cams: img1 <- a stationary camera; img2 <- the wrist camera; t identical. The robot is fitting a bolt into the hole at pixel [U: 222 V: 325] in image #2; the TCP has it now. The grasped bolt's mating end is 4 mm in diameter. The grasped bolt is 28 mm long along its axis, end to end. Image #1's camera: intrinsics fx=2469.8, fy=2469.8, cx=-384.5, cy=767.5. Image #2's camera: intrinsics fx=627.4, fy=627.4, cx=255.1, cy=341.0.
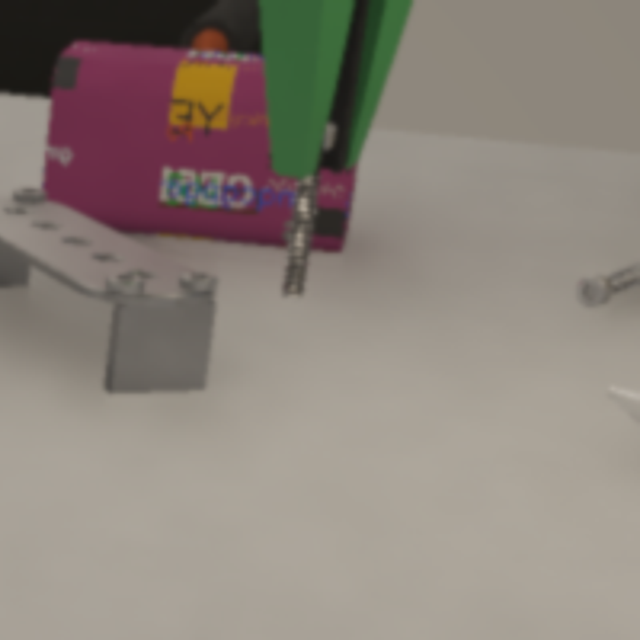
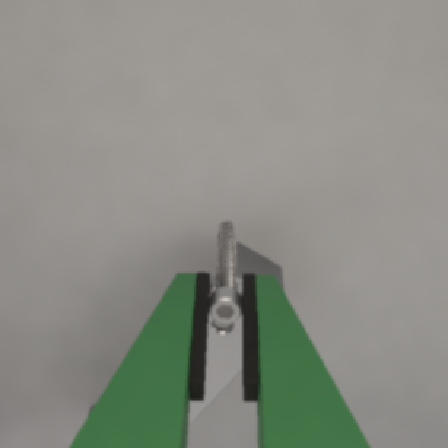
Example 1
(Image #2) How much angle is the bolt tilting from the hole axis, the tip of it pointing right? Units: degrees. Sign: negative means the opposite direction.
0.4

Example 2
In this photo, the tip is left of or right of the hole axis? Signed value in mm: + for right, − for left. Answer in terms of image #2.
1

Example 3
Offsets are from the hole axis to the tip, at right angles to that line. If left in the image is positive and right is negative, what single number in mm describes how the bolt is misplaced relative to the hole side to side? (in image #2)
-1 mm

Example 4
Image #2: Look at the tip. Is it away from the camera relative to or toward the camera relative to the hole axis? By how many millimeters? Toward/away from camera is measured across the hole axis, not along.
Toward, 29 mm
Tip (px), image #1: (292, 296)
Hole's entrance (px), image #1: (141, 274)
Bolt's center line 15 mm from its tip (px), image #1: (304, 205)
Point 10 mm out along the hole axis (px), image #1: (148, 217)
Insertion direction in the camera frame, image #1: [-0.03, 0.91, 0.41]
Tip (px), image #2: (227, 228)
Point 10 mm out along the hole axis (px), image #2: (222, 352)
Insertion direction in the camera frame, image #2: [-0.03, -0.67, 0.74]
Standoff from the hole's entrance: 2 mm
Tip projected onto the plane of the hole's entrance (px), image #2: (227, 223)
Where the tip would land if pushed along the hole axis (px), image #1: (290, 307)

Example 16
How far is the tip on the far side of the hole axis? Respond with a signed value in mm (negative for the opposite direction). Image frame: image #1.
-15
